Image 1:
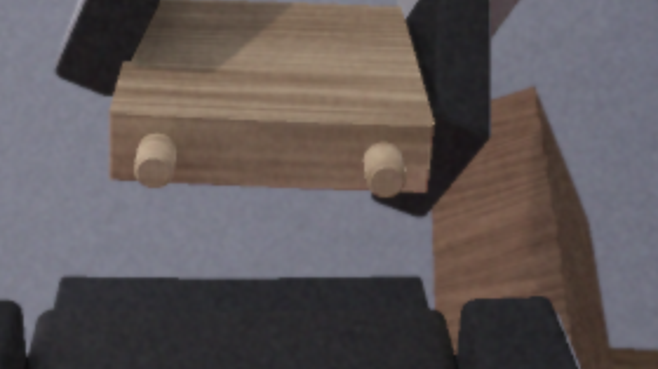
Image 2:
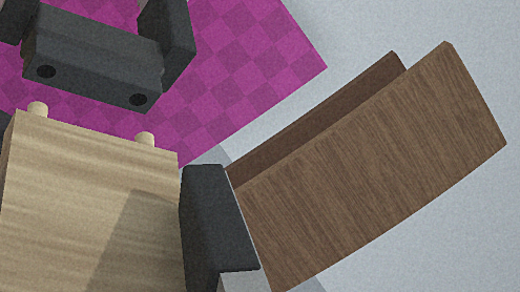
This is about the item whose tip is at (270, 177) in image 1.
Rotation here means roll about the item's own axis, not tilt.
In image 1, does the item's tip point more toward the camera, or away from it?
toward
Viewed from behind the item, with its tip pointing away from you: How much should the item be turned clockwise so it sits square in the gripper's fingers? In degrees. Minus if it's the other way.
-22
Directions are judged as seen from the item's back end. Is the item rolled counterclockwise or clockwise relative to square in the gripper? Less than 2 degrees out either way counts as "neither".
clockwise
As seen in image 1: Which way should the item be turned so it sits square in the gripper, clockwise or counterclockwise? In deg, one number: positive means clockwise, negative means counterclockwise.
22
